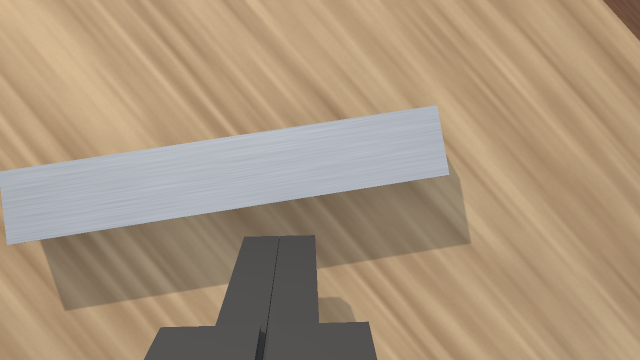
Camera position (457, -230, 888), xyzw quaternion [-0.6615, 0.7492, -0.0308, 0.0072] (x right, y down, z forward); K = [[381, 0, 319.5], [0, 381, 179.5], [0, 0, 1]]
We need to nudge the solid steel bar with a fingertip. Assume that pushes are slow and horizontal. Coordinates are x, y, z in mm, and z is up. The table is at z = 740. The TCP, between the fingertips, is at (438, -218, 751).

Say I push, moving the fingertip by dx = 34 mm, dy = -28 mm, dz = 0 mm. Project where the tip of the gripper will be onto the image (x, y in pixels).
(347, 153)

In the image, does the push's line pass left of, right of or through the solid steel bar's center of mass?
Right of it

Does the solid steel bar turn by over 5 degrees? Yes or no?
Yes

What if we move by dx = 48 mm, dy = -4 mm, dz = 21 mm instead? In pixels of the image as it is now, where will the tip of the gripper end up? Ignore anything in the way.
(271, 110)

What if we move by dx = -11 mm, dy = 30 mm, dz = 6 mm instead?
(193, 305)

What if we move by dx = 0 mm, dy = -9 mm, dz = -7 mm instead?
(306, 252)
